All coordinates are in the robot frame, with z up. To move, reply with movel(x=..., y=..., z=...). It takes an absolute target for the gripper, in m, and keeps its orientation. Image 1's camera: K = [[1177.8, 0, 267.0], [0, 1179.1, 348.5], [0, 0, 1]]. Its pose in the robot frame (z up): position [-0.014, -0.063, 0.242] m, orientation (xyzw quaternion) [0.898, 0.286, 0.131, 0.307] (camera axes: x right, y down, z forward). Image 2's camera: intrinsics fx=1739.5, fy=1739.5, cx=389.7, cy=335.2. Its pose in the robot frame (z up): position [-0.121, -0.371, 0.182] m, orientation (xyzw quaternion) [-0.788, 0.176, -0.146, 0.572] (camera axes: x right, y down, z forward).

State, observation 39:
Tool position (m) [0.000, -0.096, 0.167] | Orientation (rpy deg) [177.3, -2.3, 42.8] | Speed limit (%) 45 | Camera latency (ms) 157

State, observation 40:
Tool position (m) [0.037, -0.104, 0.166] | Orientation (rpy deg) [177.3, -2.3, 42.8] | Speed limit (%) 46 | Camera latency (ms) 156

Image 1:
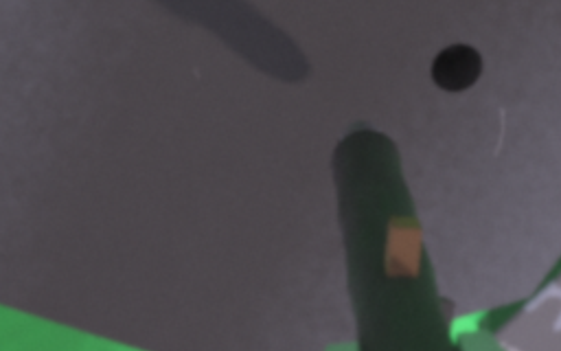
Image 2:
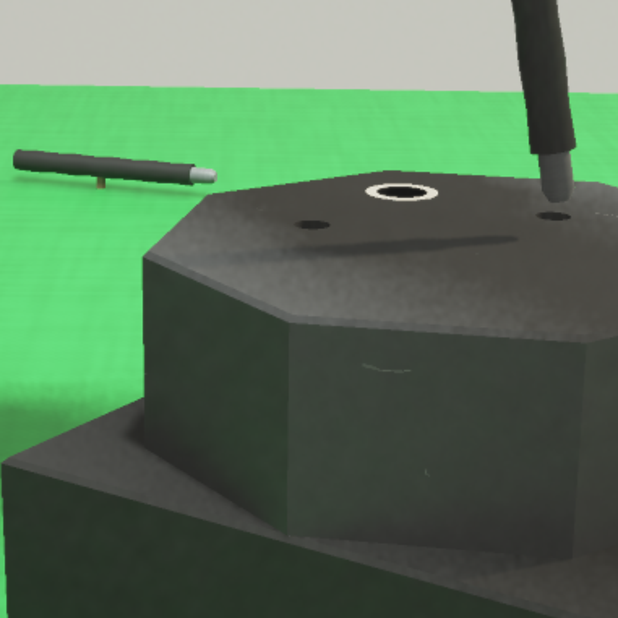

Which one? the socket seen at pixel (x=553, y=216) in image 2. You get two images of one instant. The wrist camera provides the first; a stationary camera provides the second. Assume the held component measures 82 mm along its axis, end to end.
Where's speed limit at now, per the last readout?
46%
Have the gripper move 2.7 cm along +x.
movel(x=0.064, y=-0.104, z=0.166)
